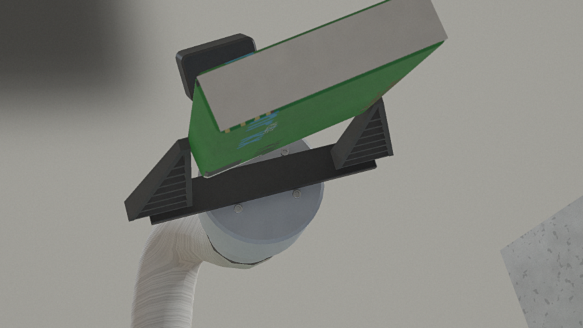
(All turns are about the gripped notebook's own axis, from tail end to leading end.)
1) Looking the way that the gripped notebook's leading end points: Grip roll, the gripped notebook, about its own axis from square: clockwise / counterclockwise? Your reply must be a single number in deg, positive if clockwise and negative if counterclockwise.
9
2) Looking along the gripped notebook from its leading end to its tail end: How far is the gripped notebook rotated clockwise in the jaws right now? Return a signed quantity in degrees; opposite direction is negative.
-9
